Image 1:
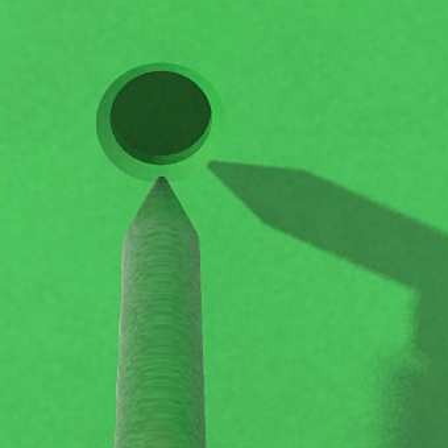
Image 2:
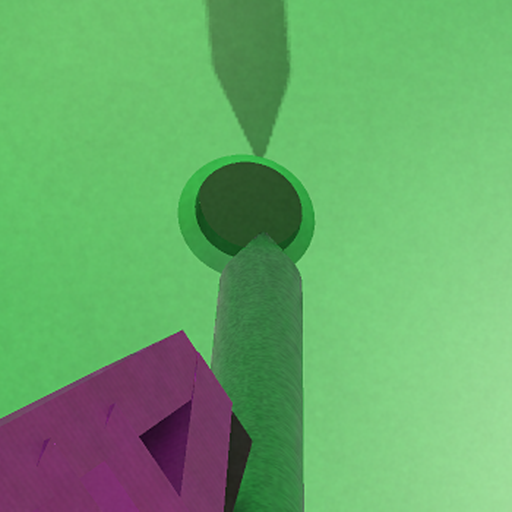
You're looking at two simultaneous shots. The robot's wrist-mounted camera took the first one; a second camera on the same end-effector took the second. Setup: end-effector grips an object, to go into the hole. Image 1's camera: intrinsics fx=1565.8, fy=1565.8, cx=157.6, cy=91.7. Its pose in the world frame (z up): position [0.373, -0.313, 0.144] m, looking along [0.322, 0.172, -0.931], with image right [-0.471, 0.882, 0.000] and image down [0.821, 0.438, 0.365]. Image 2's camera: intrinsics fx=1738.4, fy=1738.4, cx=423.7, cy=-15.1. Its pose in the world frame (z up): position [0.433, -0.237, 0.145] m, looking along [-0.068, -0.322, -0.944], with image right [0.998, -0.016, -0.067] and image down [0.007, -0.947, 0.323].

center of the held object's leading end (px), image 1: (161,180)
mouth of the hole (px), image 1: (161,123)
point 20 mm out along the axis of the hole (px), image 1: (161,245)
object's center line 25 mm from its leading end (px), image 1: (160,415)
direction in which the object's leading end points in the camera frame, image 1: [0.00, -0.50, 0.86]
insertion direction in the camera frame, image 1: [0.00, -0.37, 0.93]
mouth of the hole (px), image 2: (246,217)
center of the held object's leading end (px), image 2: (263,237)
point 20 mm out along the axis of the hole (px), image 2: (191,367)
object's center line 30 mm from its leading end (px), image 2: (252,468)
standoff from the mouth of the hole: 5.1 mm
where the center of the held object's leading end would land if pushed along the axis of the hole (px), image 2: (274,203)
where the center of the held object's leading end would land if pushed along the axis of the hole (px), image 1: (161,152)
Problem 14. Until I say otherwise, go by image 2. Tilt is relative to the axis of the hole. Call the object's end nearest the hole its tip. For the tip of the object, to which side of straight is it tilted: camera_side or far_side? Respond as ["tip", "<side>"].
["tip", "far_side"]
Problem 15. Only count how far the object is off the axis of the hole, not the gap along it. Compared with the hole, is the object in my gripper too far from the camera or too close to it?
It's too close to the camera.
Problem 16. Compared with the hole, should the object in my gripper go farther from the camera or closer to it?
It should go farther from the camera.
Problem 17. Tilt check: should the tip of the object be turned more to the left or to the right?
right
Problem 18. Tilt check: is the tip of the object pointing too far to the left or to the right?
left
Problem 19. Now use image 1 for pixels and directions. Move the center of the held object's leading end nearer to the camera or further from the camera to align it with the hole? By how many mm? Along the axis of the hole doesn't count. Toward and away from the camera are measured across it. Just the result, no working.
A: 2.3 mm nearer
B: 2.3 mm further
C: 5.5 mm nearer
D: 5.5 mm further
A
